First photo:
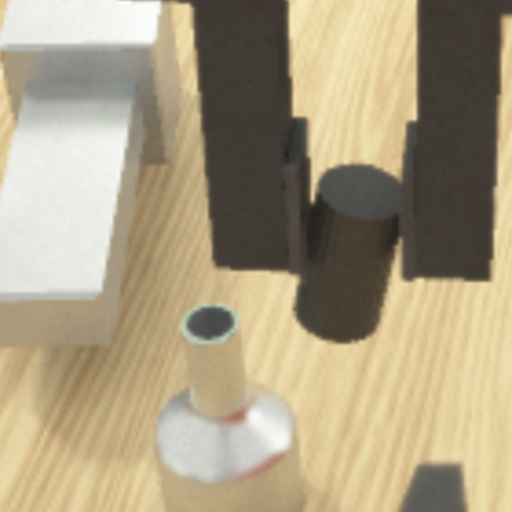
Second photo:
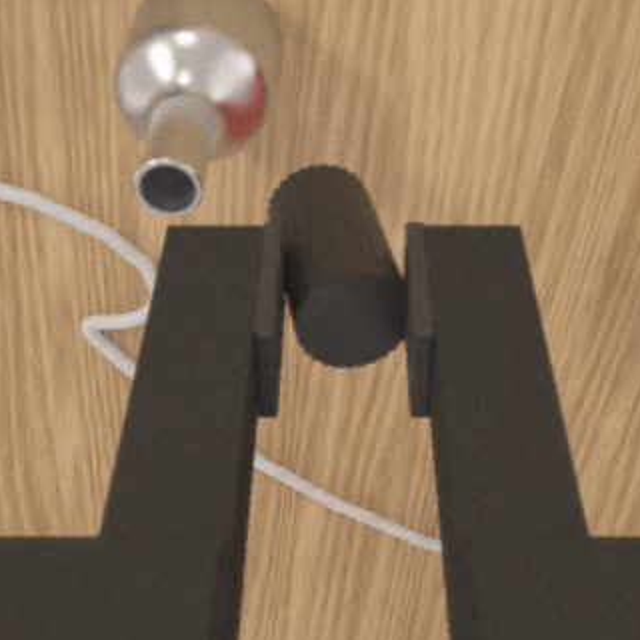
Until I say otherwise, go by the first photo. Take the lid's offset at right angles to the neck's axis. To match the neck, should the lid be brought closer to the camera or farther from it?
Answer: Farther
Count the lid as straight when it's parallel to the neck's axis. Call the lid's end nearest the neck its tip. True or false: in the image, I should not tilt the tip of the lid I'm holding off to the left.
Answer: True
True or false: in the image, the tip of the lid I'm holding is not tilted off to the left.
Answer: False
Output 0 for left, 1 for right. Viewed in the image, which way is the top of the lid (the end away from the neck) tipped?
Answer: 1
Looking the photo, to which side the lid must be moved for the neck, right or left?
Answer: Left
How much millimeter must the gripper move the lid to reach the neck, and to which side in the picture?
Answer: 22.1 mm to the left
